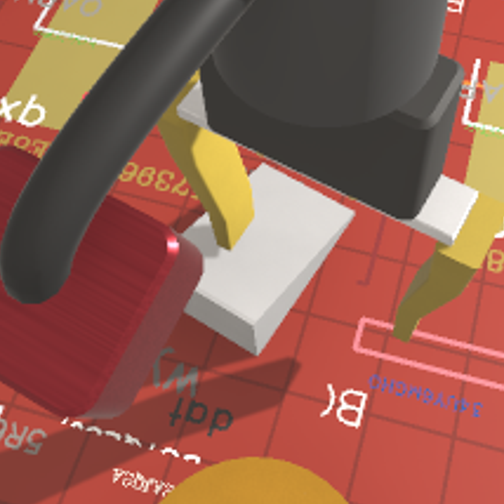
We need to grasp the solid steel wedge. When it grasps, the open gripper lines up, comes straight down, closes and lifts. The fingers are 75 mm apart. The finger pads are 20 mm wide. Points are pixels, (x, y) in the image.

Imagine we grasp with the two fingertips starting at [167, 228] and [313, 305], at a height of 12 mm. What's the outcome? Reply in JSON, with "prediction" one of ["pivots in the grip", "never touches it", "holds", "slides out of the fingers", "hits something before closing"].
{"prediction": "holds"}
